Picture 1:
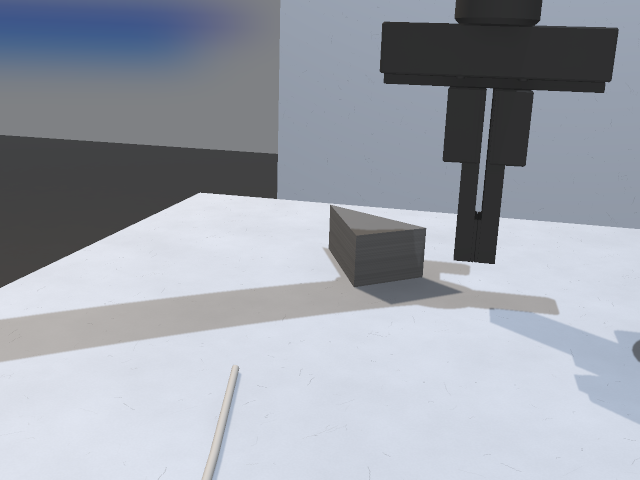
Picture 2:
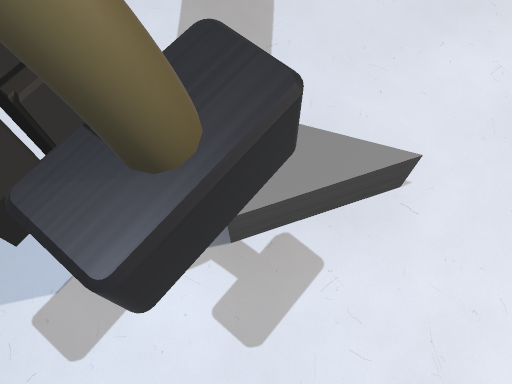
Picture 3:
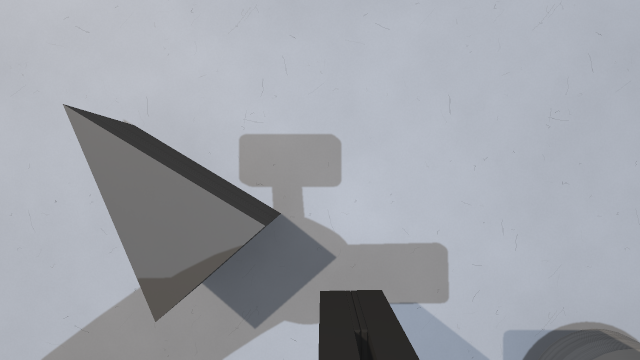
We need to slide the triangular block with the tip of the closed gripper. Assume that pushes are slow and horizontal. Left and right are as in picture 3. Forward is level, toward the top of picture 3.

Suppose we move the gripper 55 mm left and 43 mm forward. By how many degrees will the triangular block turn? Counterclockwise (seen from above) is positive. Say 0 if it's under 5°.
30

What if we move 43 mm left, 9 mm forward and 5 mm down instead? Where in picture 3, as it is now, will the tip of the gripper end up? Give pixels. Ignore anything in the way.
(246, 290)

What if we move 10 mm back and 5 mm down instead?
(349, 337)
